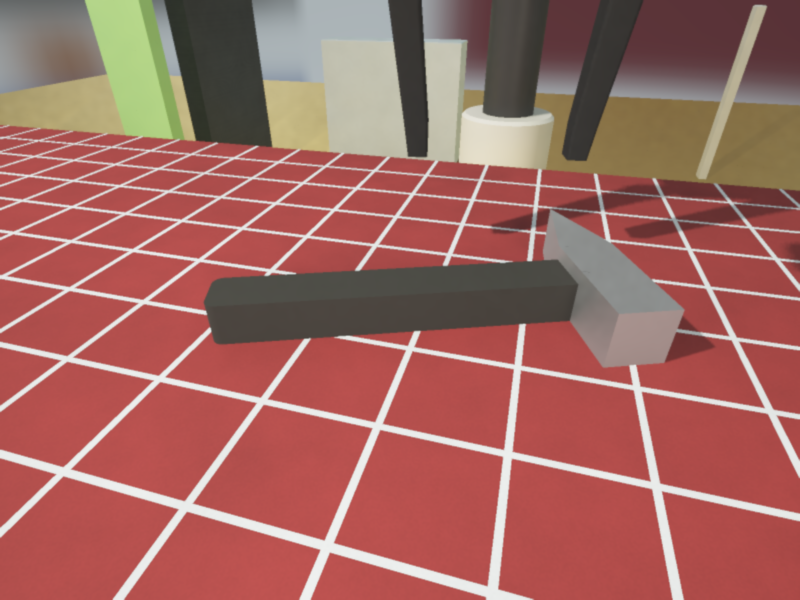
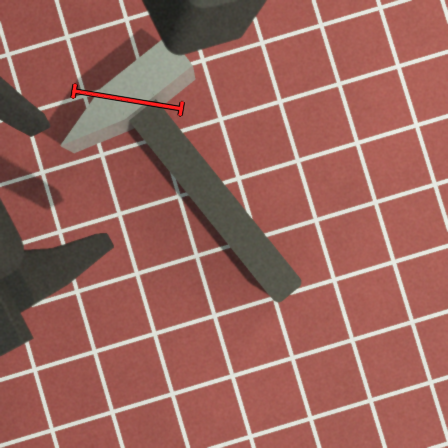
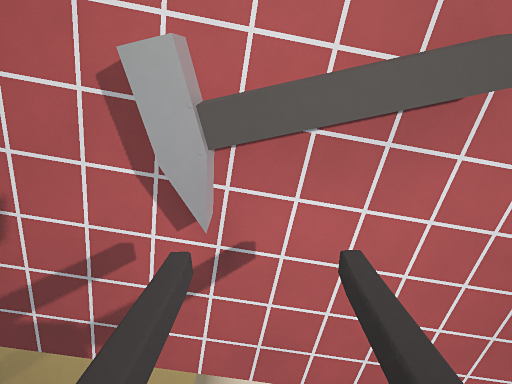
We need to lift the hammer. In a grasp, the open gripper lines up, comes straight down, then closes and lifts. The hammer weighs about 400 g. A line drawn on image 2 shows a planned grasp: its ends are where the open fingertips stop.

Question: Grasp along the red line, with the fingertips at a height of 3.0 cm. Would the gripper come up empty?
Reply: Yes
